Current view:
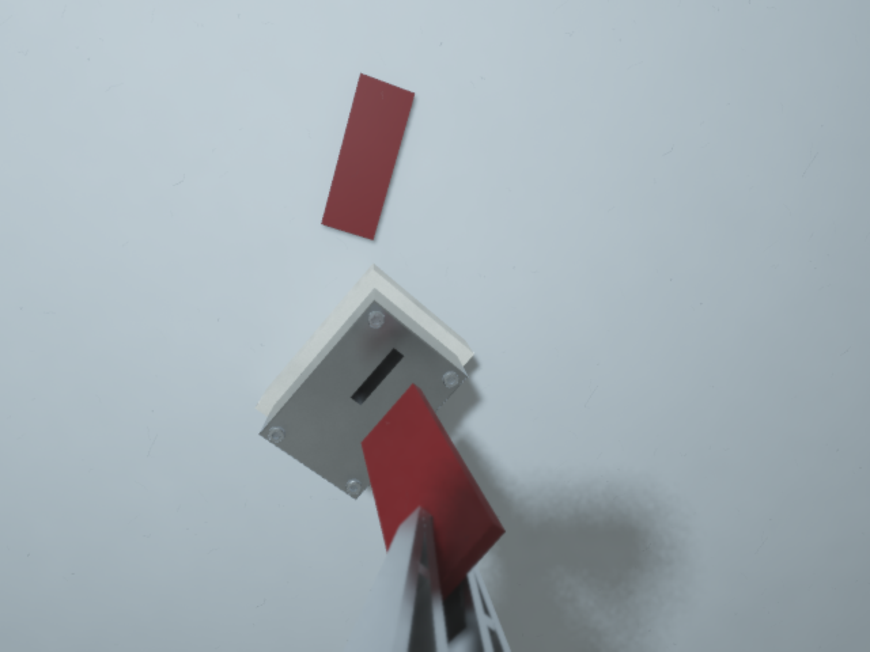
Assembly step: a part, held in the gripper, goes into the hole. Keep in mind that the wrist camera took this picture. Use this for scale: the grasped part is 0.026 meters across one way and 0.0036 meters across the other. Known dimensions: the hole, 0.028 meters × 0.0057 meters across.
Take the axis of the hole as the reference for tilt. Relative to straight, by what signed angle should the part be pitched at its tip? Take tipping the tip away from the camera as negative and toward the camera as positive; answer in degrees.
-2°

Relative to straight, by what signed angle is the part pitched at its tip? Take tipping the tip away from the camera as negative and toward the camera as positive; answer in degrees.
+2°

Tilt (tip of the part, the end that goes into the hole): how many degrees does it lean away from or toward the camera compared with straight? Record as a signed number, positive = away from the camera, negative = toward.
-2°

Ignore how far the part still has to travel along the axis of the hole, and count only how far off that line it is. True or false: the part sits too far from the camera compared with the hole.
False

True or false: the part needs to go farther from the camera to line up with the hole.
True

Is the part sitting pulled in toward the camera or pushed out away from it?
Pulled in toward the camera, 2 mm.

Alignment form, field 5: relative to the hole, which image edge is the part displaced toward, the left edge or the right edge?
Right edge

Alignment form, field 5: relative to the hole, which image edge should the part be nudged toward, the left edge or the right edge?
Left edge

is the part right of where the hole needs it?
yes

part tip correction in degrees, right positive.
8

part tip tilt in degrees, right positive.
-8

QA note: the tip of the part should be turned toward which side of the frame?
Right
